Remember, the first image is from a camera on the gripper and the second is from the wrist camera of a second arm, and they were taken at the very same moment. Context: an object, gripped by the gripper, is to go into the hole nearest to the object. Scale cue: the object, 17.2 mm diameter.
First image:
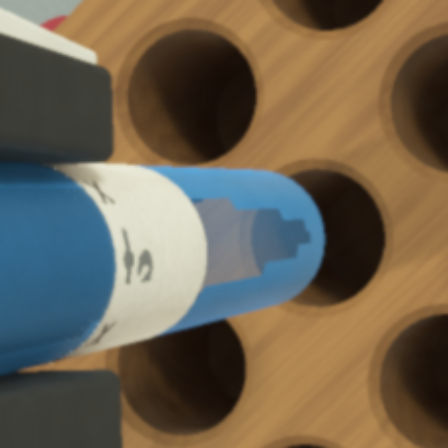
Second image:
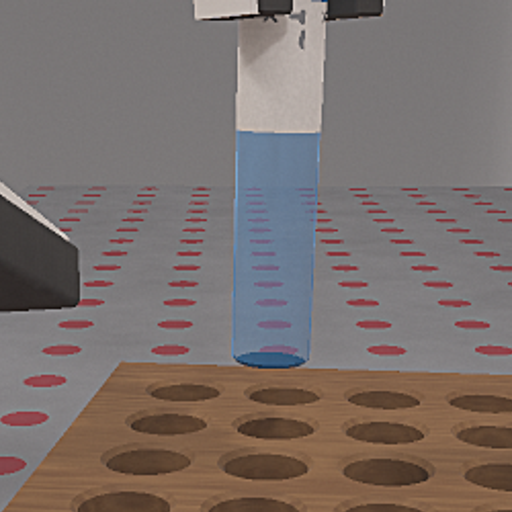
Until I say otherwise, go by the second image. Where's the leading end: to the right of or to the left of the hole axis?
Right
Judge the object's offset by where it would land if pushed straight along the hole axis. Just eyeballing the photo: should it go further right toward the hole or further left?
It should go further left.
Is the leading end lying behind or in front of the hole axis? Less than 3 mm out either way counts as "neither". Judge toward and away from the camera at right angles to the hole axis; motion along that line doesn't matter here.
neither
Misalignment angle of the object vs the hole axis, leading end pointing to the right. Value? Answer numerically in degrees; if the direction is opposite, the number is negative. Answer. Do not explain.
-1
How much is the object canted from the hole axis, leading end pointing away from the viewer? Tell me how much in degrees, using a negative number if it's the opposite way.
-1
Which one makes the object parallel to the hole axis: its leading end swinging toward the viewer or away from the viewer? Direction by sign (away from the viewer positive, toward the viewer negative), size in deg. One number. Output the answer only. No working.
+1
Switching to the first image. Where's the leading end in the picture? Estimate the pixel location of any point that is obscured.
(259, 238)
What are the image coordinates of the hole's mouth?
(315, 238)
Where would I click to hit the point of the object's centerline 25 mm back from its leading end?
(197, 245)
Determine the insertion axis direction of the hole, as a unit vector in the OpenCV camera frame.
[0.23, -0.01, 0.97]
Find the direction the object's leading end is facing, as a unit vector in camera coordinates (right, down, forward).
[0.23, -0.04, 0.97]
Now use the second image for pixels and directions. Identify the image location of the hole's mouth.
(265, 462)
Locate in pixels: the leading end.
(270, 360)
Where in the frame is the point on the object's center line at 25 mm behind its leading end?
(274, 245)
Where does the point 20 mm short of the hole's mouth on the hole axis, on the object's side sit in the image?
(266, 378)
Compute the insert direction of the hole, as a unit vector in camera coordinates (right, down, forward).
[0.00, 0.92, 0.38]
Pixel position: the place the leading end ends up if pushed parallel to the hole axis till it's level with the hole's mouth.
(268, 463)
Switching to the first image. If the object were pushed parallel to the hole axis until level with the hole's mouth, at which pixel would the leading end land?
(308, 239)
